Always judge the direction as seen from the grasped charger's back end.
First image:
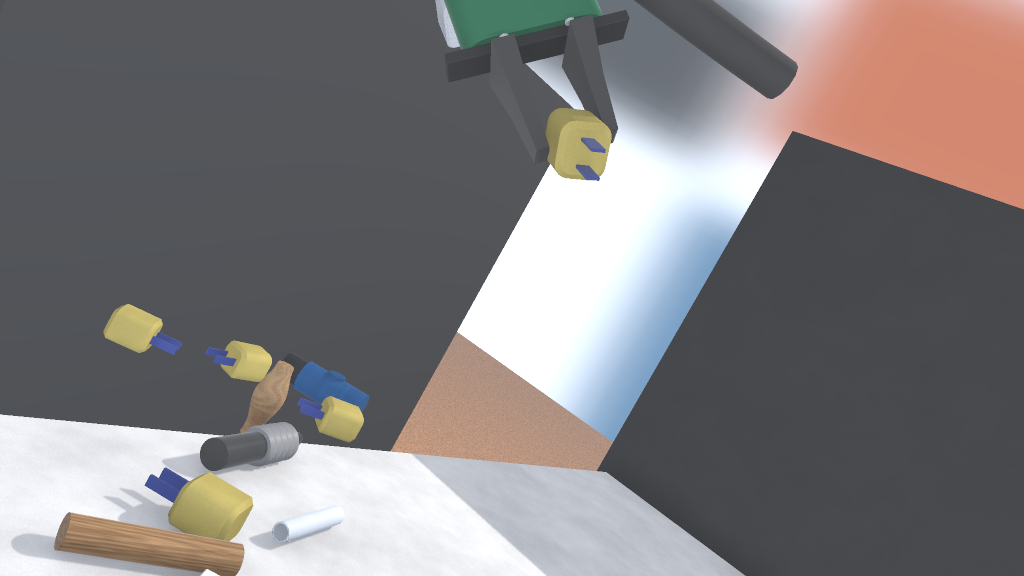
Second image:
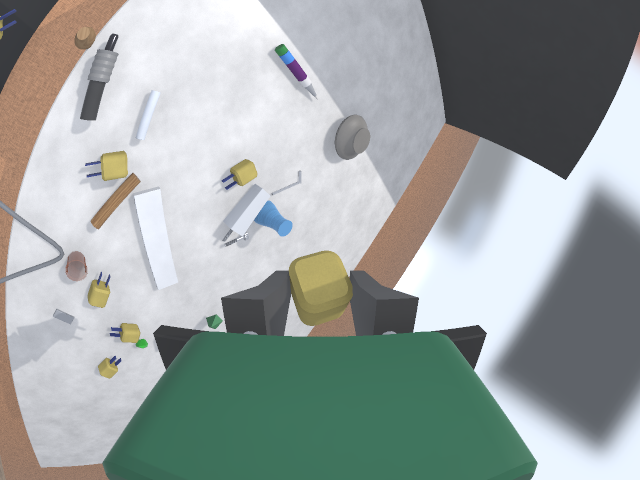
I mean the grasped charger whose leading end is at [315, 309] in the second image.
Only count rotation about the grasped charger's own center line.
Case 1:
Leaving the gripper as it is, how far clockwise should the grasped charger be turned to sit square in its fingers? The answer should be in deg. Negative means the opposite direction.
19
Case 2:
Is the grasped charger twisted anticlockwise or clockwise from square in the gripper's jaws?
anticlockwise
